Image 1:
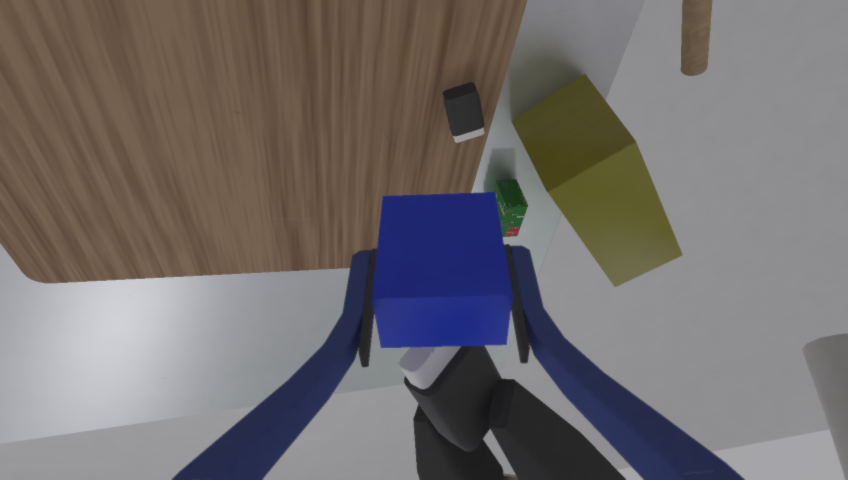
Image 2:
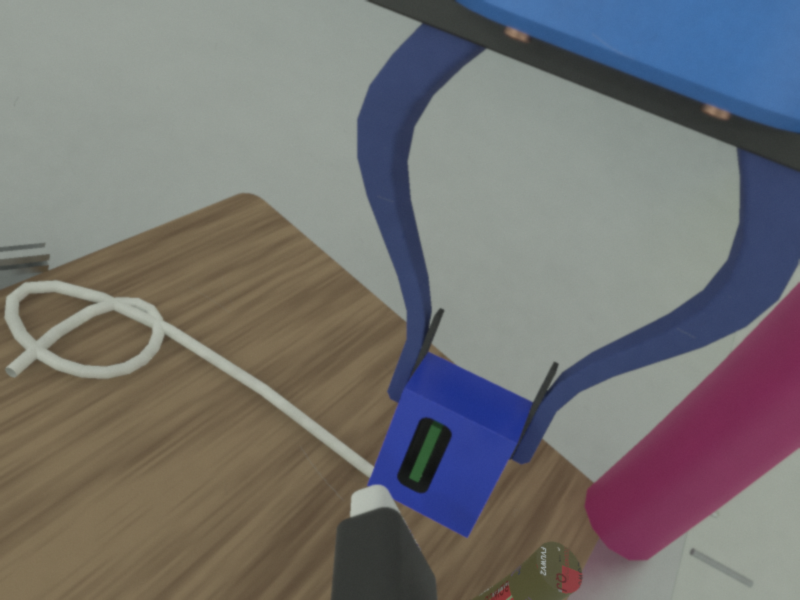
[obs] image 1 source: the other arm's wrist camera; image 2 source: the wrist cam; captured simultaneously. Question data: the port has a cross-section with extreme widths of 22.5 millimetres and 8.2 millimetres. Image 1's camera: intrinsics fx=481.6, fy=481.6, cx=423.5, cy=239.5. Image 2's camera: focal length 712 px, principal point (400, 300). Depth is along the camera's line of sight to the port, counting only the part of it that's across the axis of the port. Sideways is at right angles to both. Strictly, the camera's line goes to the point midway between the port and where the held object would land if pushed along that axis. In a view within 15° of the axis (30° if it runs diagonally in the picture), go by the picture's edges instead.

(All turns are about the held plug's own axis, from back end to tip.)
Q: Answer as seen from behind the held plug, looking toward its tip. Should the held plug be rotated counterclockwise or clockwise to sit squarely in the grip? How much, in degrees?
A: 23 degrees clockwise

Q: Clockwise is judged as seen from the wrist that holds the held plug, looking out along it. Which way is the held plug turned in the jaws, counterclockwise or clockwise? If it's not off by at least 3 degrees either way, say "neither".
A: Counterclockwise

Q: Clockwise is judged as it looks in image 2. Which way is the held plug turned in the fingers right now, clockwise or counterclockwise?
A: Counterclockwise

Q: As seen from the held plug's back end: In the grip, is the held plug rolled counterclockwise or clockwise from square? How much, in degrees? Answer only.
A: 23 degrees counterclockwise
